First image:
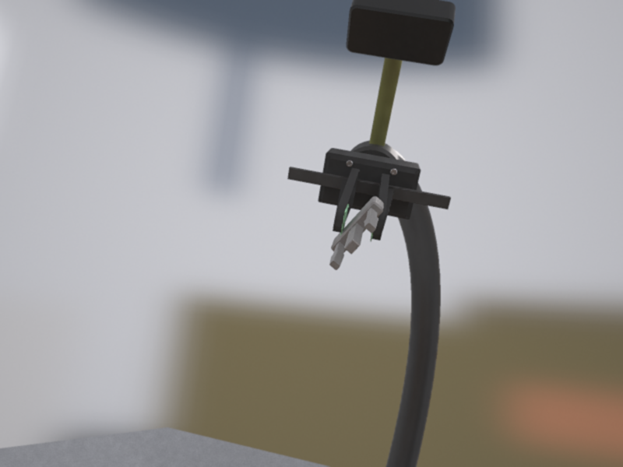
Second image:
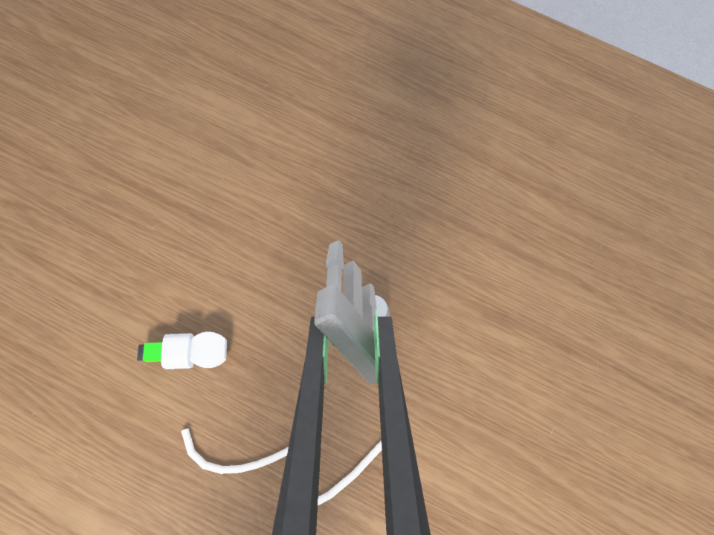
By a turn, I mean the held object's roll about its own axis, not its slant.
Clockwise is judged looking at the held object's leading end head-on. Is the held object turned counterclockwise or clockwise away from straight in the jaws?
clockwise

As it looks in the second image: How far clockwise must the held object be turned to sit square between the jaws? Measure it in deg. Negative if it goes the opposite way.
30.7

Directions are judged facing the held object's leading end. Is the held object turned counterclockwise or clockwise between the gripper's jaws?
clockwise
